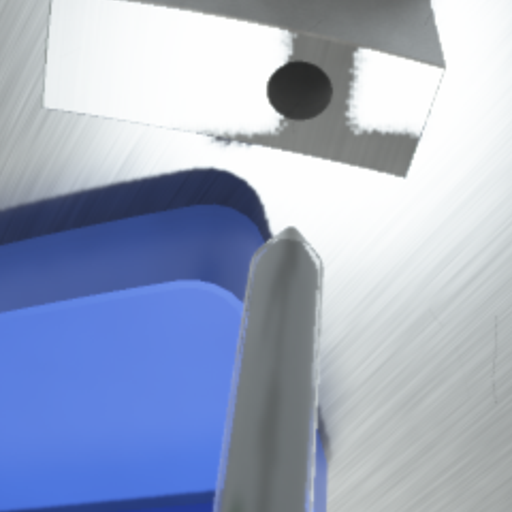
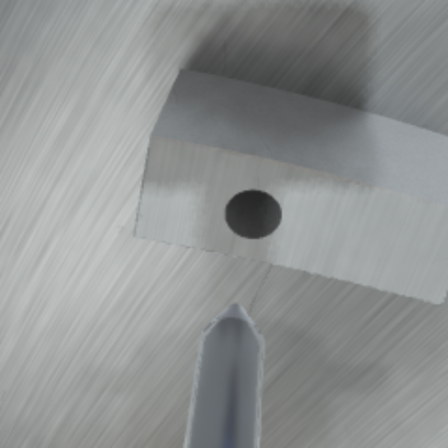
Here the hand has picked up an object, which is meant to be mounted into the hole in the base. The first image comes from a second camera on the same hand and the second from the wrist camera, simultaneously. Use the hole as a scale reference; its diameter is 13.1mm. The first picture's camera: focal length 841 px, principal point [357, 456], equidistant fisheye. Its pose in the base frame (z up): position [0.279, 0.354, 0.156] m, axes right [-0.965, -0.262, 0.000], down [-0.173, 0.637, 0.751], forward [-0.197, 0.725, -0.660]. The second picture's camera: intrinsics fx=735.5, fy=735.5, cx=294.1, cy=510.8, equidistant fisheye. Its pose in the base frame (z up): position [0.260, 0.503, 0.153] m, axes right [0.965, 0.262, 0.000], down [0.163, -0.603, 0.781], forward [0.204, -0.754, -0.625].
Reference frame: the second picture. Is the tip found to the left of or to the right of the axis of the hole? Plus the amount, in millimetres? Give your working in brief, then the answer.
Tip at [235, 309], hole at [253, 214]
Gap along the axis ≈ 44.3 mm
Pushed straight in, it lands at [247, 196]
Its miss has a component of 7.4 px to the left
Scale that way ≈ 4.44 px/mm
Offset = 7.4 / 4.44 = 1.7 mm
Answer: Left, 1.7 mm
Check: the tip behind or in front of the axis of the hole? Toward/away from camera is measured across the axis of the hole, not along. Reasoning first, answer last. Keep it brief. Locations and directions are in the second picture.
The second picture: tip at [235, 309], hole at [253, 214]
The first picture: tip at [291, 232], hole at [298, 91]
Let g be the gap along the axis, d the offset away from the second picture's camera, and s the offset to the right in the second picture
s ≈ -1.7 mm
In the second picture it looks 17.1 mm out along the axis: 0.48 g + 0.88 d + 0.01 s = 17.1
In the first picture it looks 22.1 mm out along the axis: 0.41 g - 0.91 d + 0.04 s = 22.1
Solving: g = 44.0 mm, d = -4.5 mm
Answer: In front
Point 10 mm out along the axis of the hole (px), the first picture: [295, 112]
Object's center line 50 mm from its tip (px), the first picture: [265, 482]
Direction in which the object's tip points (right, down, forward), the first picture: [0.00, -0.75, 0.66]
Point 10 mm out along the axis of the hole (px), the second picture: [251, 236]
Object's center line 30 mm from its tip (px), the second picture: [223, 428]
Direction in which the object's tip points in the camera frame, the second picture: [0.00, -0.78, 0.62]
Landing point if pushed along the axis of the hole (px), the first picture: [305, 112]
